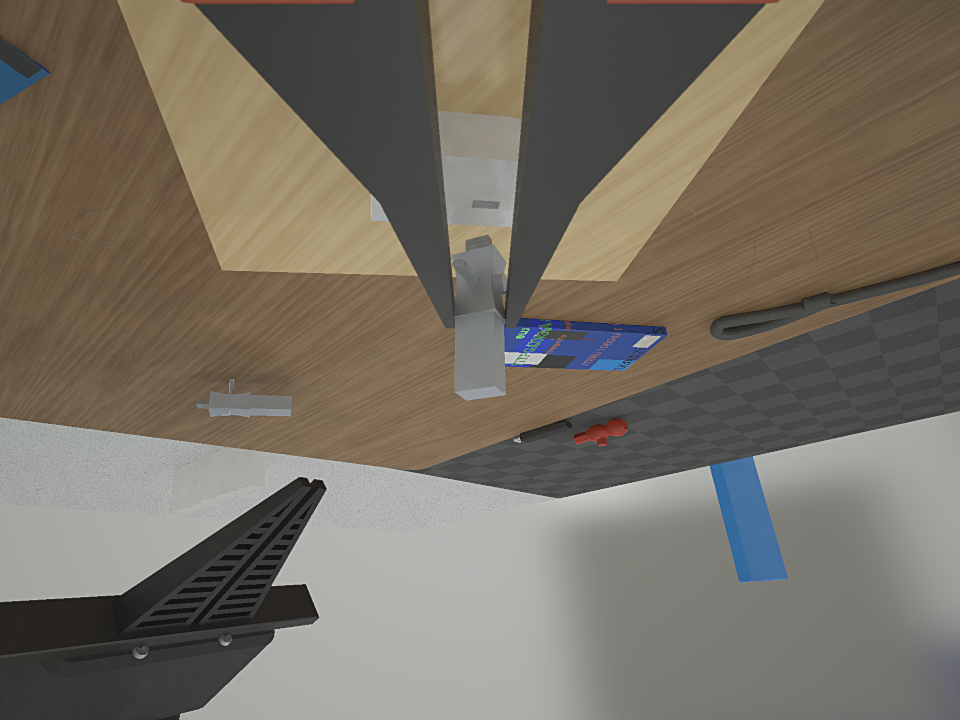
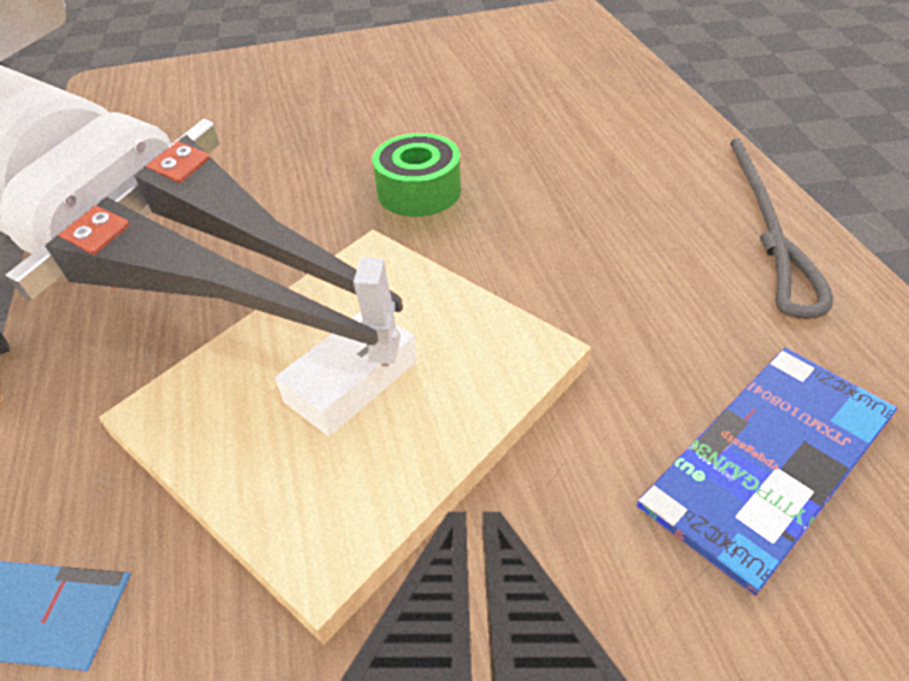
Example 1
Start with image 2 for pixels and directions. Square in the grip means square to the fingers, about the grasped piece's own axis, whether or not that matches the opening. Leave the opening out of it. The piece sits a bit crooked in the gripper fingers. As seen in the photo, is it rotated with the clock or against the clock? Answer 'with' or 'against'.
against
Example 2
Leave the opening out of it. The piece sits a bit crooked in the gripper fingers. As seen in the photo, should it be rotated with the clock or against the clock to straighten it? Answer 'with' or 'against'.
with
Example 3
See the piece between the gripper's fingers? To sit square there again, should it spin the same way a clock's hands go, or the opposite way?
It should spin the same way as a clock's hands, by 23°.
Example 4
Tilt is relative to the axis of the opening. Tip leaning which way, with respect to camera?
Away from the camera.
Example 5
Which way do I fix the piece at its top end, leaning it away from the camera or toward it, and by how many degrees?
Away from the camera, 5°
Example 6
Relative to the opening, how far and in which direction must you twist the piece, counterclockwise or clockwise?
Twist it 34° clockwise.
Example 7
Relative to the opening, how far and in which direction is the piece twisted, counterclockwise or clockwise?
It's twisted 34° counterclockwise.
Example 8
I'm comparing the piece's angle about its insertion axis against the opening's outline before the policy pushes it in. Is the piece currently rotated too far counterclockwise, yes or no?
Yes.
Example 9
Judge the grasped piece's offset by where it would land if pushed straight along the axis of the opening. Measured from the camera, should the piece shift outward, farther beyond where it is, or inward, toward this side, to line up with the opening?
Outward
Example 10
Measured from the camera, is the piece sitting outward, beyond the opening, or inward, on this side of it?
Inward
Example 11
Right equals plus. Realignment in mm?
-6.9 mm
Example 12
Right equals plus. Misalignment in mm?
6.9 mm
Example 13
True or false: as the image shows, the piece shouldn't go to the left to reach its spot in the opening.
False
